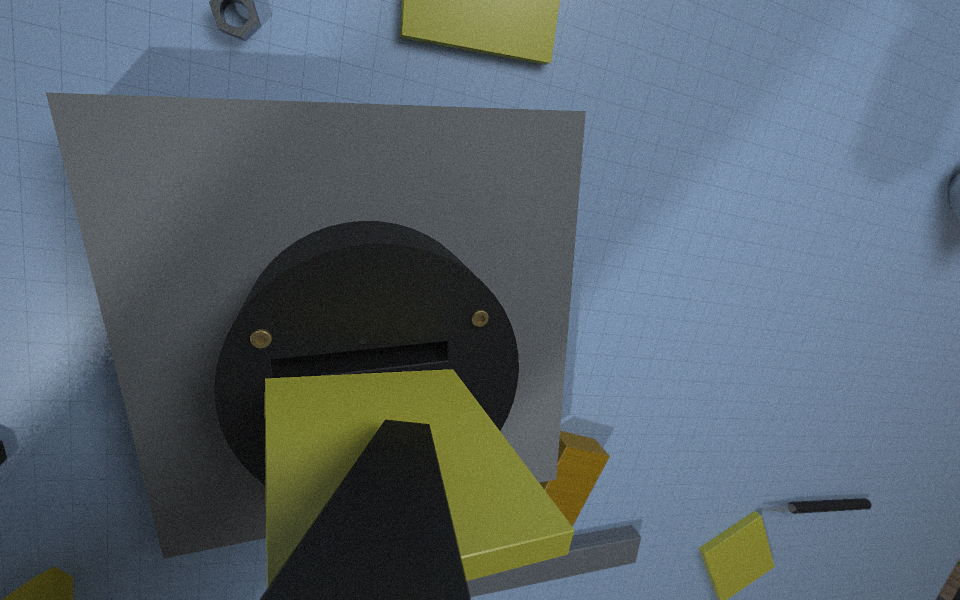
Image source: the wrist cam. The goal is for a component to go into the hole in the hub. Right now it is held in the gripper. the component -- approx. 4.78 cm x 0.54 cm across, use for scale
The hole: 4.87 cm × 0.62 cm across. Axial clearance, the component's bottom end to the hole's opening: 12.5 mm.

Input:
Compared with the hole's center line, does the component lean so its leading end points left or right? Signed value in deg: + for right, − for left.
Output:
-6.8
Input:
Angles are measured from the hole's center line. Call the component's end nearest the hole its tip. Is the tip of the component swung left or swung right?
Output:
It's swung left.
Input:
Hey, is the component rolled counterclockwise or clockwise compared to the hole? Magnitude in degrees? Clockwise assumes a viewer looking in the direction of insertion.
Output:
Clockwise, 8.4 degrees
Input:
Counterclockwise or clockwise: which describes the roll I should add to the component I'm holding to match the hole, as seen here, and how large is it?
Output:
Counterclockwise, 8.4°.
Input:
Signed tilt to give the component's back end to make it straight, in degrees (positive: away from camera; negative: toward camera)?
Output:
-2.5°
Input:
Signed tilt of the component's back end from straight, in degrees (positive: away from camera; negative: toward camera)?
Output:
+2.5°
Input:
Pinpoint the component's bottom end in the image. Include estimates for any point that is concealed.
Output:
[365, 382]
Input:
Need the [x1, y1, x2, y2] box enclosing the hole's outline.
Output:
[270, 341, 447, 381]
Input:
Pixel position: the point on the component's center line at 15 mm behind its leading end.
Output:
[378, 413]
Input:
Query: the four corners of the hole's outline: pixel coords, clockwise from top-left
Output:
[270, 360], [447, 341], [447, 360], [273, 381]
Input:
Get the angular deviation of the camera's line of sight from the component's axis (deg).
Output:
31.6 degrees
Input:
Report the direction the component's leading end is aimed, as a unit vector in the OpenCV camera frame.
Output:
[-0.40, -0.32, 0.86]
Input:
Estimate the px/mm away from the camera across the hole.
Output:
3.2
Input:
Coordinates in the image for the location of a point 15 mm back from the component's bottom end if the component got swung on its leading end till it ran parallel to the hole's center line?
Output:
[370, 413]
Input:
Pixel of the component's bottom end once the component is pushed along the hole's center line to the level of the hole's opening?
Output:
[363, 361]
